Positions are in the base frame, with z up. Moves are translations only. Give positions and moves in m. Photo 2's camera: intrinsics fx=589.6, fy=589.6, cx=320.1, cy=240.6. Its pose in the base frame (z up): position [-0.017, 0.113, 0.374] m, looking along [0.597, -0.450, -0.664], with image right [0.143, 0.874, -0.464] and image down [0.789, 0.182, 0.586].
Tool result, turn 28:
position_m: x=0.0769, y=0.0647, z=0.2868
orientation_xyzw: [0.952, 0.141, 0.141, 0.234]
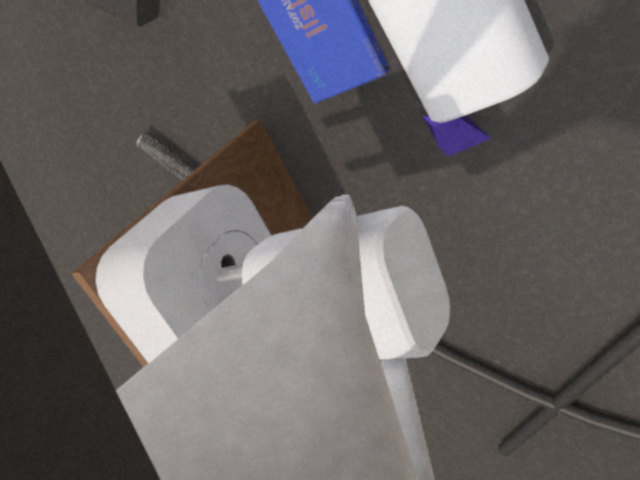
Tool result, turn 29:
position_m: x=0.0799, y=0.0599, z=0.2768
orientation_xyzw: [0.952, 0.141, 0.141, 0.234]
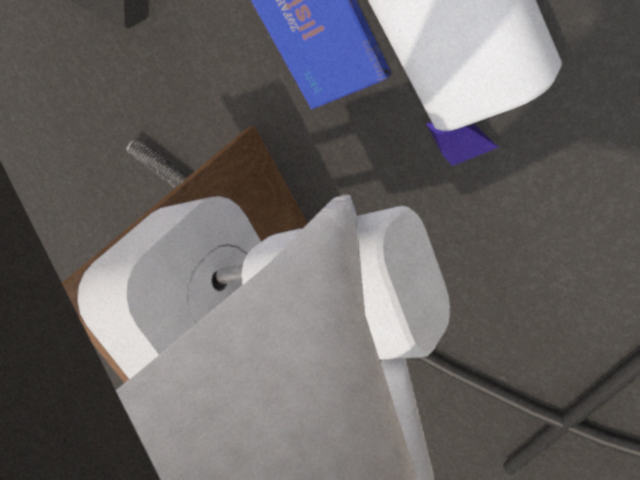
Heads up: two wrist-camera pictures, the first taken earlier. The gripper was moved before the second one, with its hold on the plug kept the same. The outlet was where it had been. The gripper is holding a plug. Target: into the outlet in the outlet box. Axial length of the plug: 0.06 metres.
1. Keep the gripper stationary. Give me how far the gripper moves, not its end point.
x=0.0000, y=0.0000, z=0.0000
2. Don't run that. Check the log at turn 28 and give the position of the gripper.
x=0.0769, y=0.0647, z=0.2868
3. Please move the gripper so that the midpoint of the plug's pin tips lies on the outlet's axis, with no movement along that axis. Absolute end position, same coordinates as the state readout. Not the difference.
x=0.0808, y=0.0602, z=0.2761
